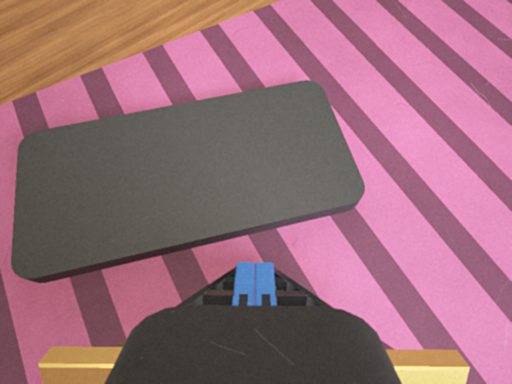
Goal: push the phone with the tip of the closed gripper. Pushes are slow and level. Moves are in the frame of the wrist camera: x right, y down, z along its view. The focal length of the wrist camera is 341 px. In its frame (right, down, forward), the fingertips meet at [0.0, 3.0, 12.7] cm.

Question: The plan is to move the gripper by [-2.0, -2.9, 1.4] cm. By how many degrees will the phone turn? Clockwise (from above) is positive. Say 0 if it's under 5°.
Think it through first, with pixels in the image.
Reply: The push goes from [254, 273] to [205, 195].
In the image, it goes mostly up.
The center of mass is at [188, 170].
The push's line passes through the center of mass.
Pushing up, through the center of mass, slides it with almost no turn.
Answer: 0
